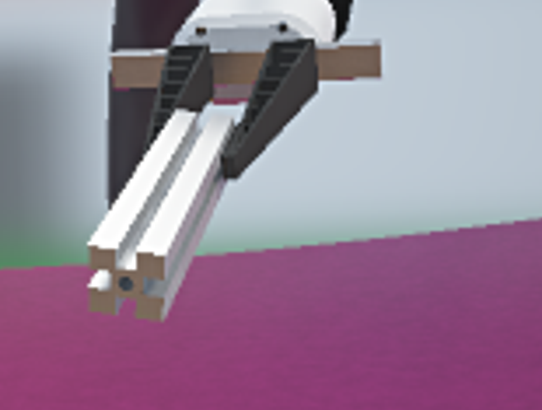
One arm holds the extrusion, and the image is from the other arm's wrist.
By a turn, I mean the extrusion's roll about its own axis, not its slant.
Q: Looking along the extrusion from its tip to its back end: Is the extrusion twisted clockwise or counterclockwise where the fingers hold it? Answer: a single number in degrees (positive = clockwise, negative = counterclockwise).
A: 7
